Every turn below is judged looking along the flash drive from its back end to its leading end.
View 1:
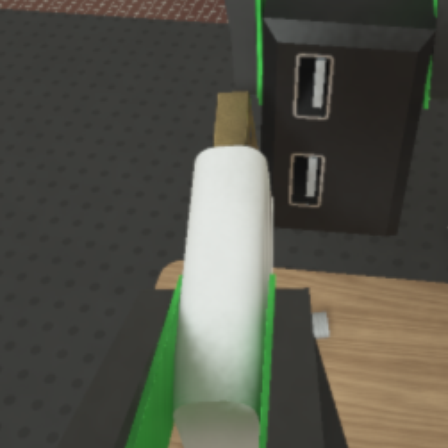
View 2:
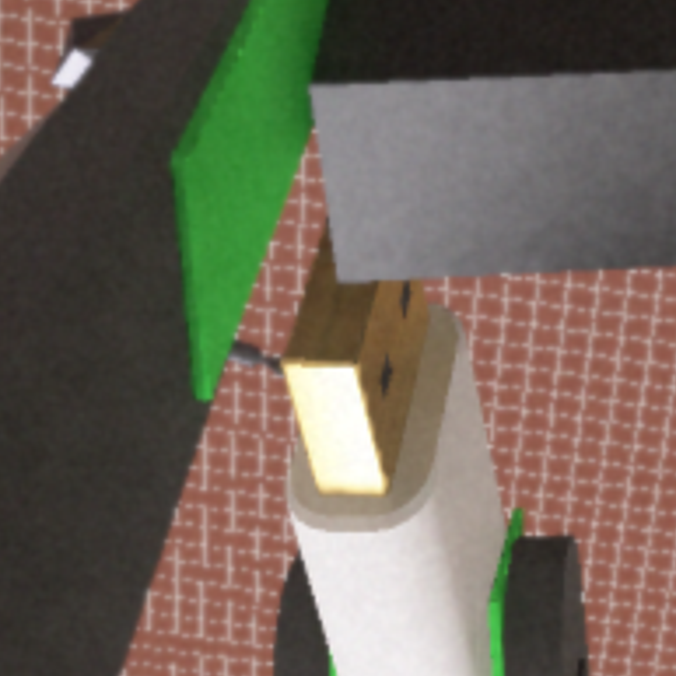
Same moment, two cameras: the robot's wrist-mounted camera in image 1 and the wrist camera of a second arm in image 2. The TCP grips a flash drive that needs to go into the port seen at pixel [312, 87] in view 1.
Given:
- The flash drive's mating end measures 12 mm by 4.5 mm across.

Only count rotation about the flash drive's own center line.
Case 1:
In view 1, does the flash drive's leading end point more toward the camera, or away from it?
away
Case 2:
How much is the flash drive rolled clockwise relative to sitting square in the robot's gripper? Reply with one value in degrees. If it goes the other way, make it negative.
-4
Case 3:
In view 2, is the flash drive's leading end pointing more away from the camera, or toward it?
toward
